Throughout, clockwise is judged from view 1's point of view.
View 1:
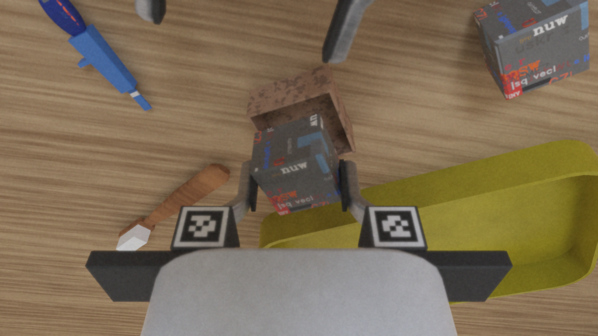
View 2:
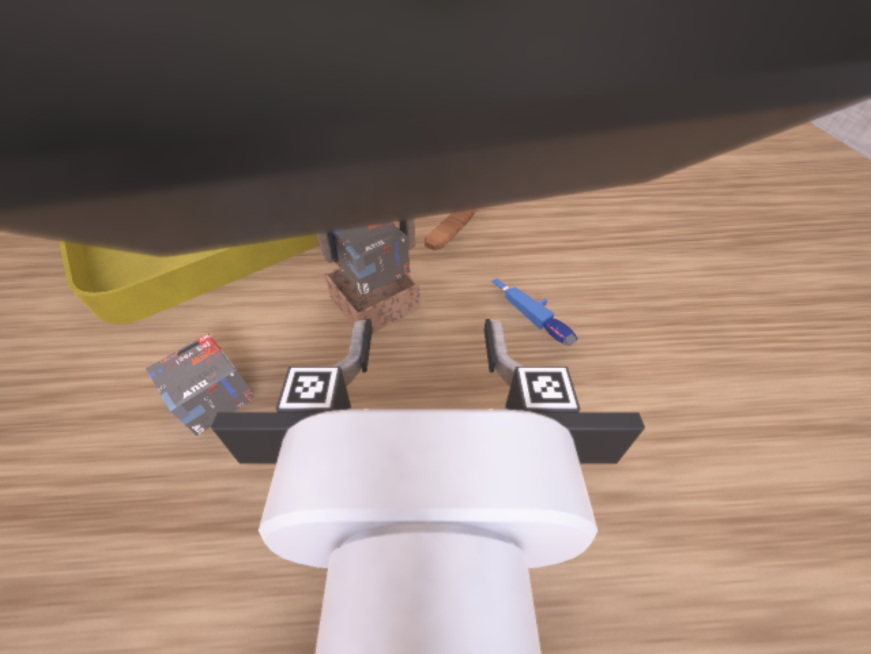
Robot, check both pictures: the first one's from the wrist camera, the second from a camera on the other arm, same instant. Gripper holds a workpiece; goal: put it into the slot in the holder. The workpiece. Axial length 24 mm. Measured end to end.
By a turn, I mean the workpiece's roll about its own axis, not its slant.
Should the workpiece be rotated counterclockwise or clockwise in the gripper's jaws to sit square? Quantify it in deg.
clockwise, 21°
